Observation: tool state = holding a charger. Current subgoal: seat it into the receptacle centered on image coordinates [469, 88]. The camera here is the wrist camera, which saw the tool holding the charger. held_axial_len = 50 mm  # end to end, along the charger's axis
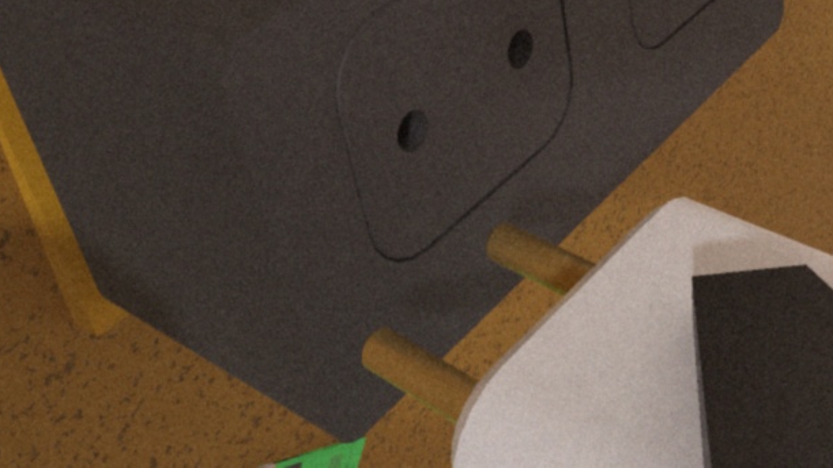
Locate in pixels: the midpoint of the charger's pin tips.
(437, 289)
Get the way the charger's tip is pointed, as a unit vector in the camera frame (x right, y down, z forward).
[-0.75, -0.30, 0.59]
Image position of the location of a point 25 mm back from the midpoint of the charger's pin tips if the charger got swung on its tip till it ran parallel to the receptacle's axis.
(650, 383)
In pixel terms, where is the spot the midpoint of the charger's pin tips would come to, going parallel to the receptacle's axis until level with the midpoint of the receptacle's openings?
(384, 266)
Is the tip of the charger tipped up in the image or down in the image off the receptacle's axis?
up
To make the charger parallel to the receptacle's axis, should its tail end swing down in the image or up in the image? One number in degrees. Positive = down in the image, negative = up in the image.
-4.2
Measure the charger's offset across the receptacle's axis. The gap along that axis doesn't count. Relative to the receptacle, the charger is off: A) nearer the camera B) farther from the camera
A
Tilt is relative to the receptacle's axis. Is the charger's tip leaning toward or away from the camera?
It's leaning toward the camera.
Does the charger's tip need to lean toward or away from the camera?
It needs to lean away from the camera.
